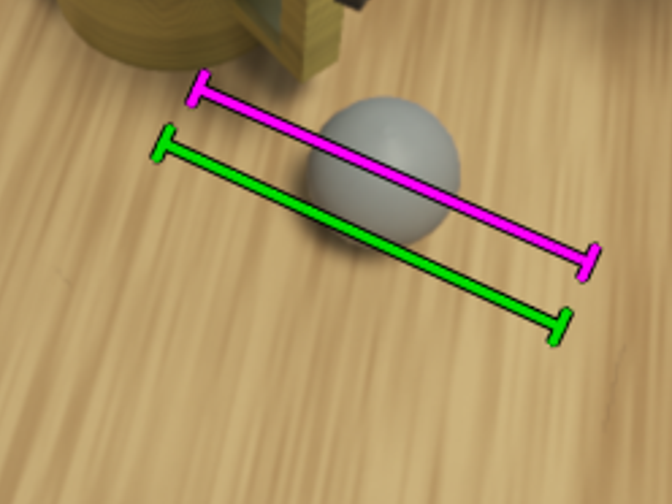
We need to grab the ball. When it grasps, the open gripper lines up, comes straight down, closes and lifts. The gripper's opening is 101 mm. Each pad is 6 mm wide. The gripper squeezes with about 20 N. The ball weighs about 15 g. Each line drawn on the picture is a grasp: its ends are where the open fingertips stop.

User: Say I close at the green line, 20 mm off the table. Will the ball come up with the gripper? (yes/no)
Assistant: no
